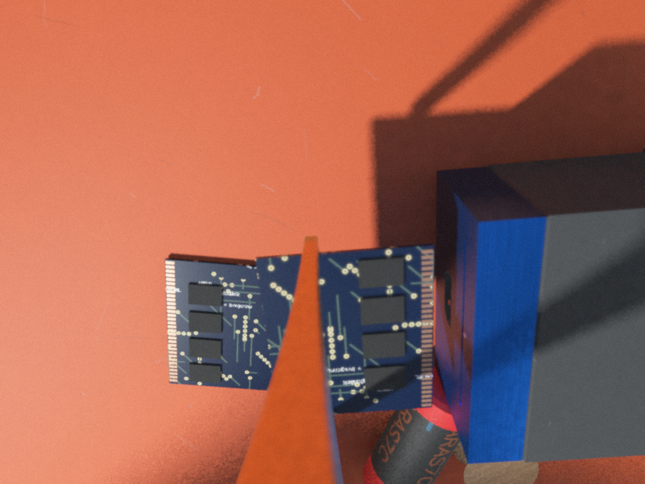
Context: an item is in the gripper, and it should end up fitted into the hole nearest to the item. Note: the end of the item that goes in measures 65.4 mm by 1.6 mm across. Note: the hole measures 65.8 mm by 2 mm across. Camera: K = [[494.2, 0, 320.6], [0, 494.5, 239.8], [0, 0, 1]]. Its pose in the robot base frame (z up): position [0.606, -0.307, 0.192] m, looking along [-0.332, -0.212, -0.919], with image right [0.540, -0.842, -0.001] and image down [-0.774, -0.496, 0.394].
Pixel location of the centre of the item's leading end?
(432,331)
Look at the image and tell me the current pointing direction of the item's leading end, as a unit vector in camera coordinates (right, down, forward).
[1.00, -0.08, -0.02]
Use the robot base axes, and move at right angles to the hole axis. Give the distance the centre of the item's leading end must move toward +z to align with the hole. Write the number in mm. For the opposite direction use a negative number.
-0.2
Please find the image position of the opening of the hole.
(462,328)
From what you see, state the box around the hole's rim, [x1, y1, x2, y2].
[459, 242, 466, 404]
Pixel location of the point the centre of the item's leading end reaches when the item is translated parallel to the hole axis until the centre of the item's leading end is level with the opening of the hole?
(462,329)
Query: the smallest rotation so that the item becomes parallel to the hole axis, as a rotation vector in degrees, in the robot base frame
[0, 0, 0]
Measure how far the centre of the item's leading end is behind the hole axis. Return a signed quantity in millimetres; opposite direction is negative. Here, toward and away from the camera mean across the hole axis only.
-0.2
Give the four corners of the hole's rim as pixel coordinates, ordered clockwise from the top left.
(464,242), (466,244), (460,404), (459,400)
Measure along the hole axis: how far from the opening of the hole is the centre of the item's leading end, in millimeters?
10.2 mm
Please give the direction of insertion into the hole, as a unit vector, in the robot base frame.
[0.61, -0.79, 0.00]
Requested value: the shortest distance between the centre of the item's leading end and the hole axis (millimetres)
0.2
